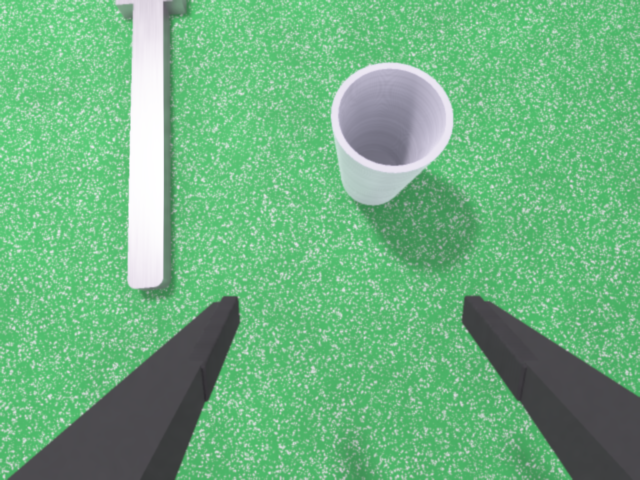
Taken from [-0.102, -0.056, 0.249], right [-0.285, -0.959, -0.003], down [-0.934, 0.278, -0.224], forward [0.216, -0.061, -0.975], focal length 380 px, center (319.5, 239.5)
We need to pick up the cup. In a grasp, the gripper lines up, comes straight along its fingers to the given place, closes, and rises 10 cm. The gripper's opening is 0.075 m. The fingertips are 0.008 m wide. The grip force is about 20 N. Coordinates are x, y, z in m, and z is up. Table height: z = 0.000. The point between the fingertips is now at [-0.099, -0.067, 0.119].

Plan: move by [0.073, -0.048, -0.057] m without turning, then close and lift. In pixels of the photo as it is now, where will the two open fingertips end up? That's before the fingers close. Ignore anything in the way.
[316, 155] and [457, 154]

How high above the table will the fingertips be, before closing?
0.062 m

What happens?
It's held firmly, and lifts cleanly.

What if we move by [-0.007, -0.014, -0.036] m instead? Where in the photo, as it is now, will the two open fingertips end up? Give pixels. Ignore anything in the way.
[293, 320] and [469, 319]

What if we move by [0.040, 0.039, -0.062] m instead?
[171, 261] and [318, 261]

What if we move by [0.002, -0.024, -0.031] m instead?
[308, 292] and [485, 291]

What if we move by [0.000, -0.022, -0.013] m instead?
[303, 294] and [503, 293]
